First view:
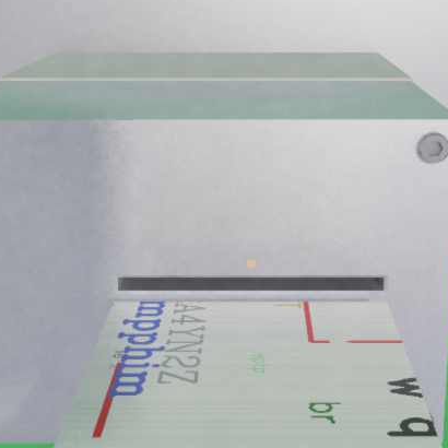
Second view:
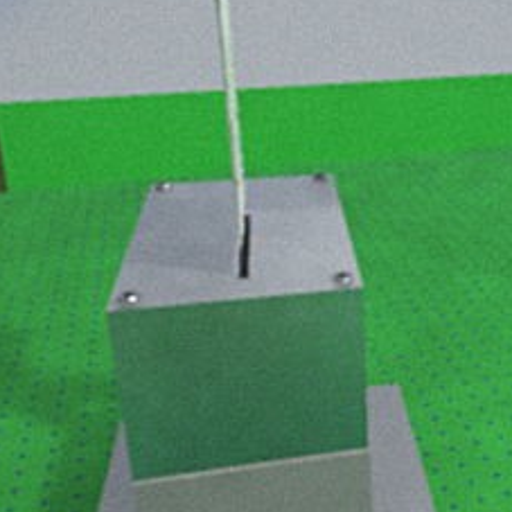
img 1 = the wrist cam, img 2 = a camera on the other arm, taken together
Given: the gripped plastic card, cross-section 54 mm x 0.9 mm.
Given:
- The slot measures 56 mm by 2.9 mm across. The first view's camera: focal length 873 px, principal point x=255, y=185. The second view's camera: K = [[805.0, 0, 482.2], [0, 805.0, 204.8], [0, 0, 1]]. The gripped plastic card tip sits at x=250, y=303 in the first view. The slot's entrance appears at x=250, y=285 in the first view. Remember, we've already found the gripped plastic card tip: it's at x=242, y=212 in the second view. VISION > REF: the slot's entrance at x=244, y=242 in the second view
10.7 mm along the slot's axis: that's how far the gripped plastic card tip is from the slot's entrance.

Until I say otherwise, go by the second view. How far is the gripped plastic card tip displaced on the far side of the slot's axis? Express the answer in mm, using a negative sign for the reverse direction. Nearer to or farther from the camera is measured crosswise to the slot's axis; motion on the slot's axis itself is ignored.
0.1
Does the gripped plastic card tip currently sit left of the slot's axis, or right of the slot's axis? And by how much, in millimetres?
0.3 mm right
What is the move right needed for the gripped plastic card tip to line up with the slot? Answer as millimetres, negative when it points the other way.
-0.3
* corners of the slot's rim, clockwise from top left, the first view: x=117, y=278, x=384, y=278, x=384, y=291, x=117, y=291
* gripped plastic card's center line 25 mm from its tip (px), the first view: x=249, y=359
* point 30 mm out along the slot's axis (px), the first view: x=250, y=346
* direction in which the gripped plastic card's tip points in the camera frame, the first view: [0.00, -0.25, 0.97]
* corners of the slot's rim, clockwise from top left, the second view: x=241, y=213, x=249, y=212, x=248, y=277, x=238, y=278
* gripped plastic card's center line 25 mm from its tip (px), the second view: x=235, y=141
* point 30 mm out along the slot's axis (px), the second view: x=236, y=157
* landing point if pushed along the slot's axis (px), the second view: x=245, y=242
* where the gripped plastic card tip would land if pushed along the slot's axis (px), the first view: x=250, y=284
